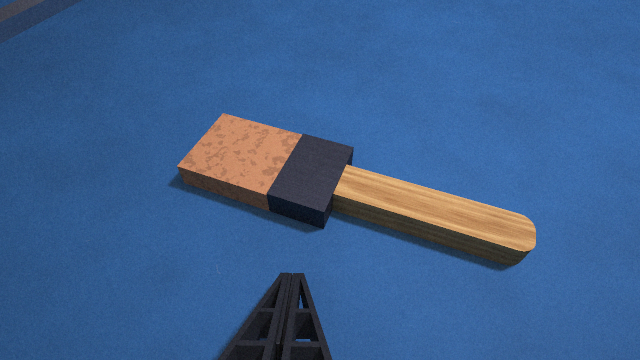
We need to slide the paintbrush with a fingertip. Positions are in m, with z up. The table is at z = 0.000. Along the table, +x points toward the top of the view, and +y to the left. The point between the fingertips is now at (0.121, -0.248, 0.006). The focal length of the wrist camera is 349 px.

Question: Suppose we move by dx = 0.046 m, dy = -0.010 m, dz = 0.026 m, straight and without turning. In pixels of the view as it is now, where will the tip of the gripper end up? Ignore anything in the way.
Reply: (319, 143)

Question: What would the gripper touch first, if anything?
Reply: Nothing

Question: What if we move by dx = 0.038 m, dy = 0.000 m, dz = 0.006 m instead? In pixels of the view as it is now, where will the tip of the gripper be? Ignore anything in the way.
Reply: (296, 190)

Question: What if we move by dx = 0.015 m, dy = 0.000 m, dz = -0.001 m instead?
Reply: (294, 245)

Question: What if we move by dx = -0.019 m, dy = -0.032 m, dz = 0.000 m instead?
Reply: (385, 335)
